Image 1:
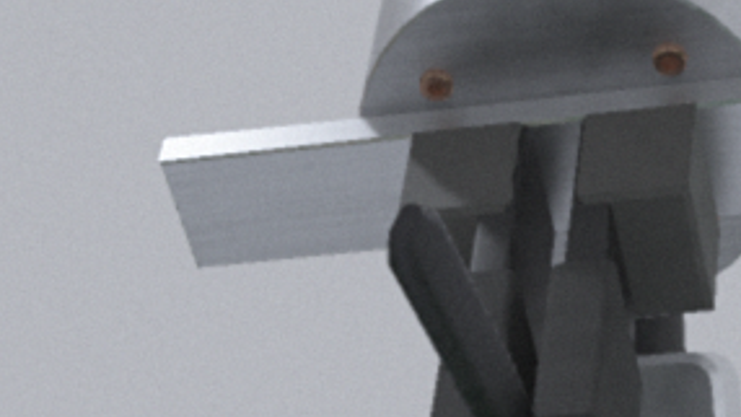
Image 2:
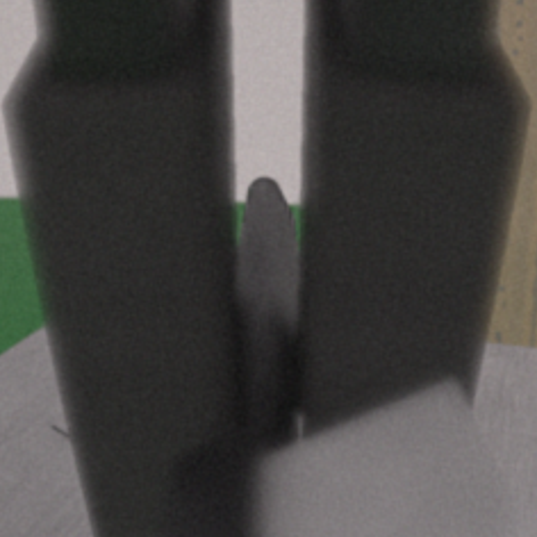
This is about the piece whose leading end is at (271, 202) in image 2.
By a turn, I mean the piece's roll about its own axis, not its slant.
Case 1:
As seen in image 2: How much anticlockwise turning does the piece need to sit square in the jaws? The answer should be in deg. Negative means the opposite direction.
-25

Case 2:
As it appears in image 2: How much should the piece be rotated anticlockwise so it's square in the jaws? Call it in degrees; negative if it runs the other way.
-25
